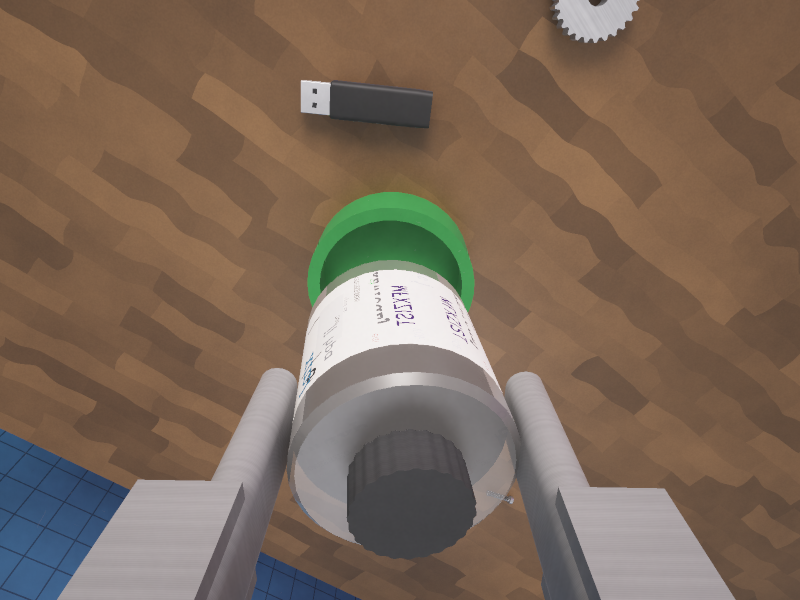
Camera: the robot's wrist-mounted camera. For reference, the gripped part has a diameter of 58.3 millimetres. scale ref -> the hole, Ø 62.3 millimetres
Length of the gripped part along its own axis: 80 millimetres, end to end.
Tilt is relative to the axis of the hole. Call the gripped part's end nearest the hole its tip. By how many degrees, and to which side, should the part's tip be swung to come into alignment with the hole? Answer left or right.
5.6 degrees, right
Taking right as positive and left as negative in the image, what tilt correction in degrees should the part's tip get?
5.6°
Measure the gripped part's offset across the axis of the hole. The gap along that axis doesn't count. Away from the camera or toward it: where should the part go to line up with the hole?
Away from it
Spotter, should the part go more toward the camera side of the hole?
No
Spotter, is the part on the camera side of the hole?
Yes
